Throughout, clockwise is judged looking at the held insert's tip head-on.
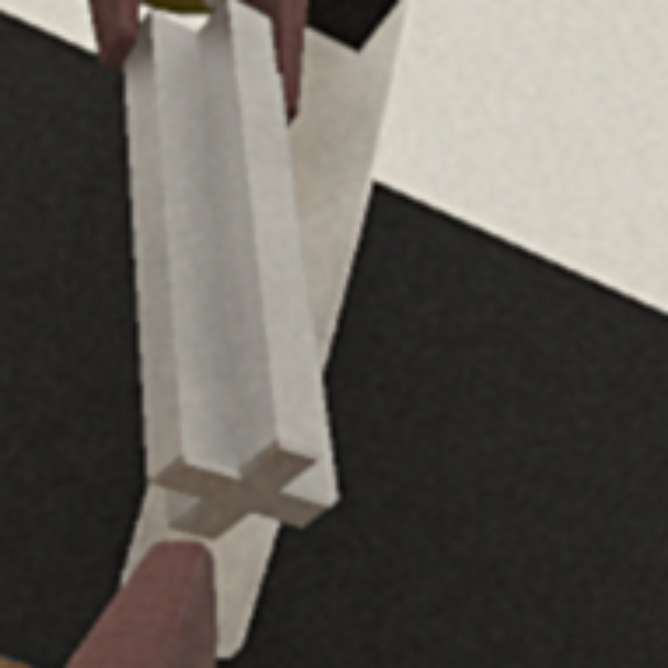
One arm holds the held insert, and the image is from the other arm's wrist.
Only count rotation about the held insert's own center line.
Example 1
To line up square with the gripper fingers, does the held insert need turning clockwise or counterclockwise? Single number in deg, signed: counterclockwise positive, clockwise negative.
+5
